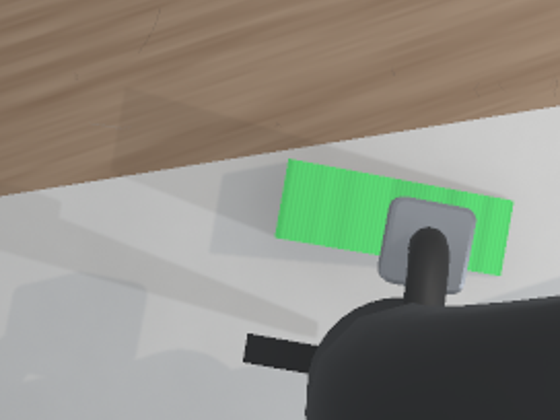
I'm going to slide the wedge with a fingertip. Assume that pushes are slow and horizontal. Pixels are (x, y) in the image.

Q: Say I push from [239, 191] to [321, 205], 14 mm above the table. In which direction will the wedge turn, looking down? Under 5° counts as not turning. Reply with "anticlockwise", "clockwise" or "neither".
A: neither
